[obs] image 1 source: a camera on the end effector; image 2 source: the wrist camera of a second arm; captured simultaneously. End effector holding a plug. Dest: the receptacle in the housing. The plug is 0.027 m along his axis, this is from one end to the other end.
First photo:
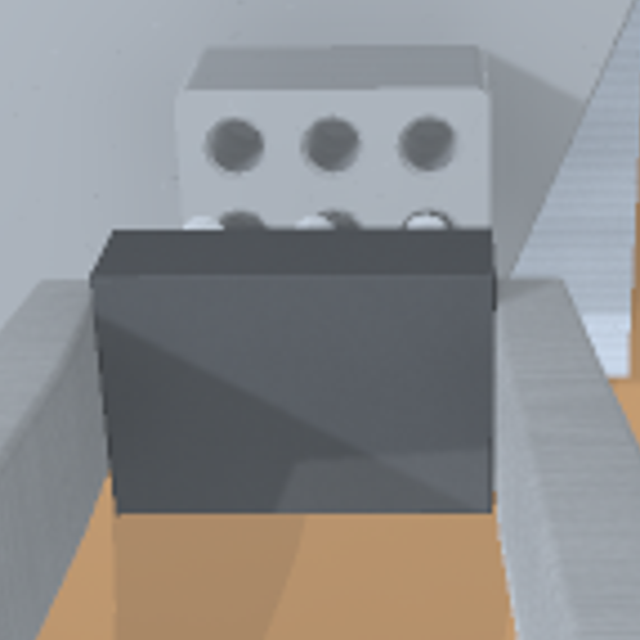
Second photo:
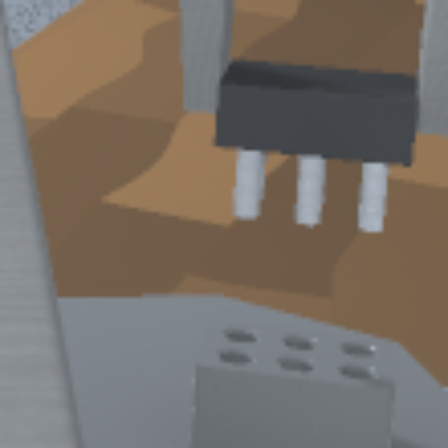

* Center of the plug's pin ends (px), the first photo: (316, 287)
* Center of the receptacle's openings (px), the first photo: (334, 194)
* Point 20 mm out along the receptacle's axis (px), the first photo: (325, 253)
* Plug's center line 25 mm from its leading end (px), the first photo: (299, 390)
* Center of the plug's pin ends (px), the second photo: (308, 212)
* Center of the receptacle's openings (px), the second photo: (298, 352)
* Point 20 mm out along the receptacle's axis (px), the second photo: (306, 258)
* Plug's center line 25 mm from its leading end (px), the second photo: (319, 89)
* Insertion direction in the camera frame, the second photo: [-0.05, 0.97, 0.22]
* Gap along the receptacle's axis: 29.5 mm
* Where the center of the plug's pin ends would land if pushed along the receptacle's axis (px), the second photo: (296, 352)
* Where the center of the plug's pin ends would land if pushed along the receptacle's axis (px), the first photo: (332, 195)
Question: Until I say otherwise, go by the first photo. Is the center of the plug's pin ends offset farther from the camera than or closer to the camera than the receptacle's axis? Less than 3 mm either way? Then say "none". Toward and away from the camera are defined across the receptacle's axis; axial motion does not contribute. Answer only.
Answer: none
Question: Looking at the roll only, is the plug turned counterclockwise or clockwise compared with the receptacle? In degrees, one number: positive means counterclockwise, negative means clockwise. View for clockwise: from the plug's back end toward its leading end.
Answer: 0
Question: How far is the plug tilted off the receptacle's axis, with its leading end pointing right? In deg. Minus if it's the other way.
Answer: 0
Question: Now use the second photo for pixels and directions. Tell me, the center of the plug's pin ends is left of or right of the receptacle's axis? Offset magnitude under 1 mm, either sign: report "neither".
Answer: neither
